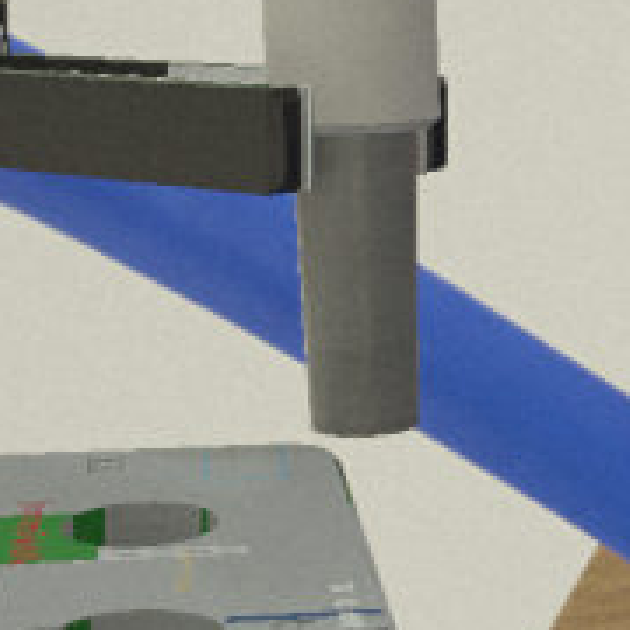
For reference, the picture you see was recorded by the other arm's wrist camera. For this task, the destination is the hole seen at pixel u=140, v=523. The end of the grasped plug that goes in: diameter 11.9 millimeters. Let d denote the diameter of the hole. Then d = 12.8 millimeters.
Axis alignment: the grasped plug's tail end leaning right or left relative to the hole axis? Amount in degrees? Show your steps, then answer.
Leading end at (365, 424)
30 mm back along its center line: (354, 121)
If it were straight, that would be at (362, 122)
The difference has a component of 7.8 px left
At about 10.41 px/mm, that's 7.8 / 10.41 = 0.7 mm
Its tail end leans asin(0.7 / 30) = 1° that way, so its leading end points right
Answer: 1° left
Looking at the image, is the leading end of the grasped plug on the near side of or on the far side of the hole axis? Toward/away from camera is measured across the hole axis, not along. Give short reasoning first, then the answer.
Leading end at (365, 424), hole at (140, 523)
Gap along the axis ≈ 0.3 mm
Pushed straight in, it lands at (365, 427)
Its miss has a component of 88.1 px to the far side
Scale that way ≈ 2.94 px/mm
Offset = 88.1 / 2.94 = 30.0 mm
Answer: Far side
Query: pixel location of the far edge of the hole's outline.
(145, 501)
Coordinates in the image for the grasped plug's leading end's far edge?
(362, 412)
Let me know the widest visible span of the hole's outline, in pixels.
158
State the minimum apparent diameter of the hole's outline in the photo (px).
45
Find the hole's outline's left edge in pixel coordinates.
(61, 526)
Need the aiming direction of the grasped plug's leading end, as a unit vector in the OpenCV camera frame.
[0.02, 0.98, 0.18]
